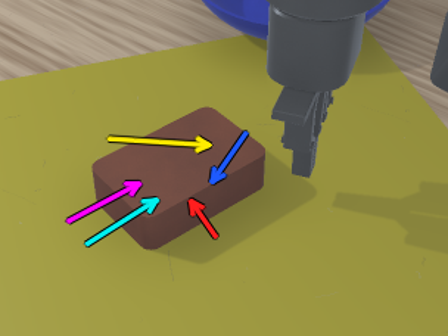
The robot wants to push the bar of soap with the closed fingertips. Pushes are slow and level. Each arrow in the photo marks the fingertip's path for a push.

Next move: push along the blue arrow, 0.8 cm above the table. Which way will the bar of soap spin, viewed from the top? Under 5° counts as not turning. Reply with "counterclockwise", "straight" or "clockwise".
clockwise
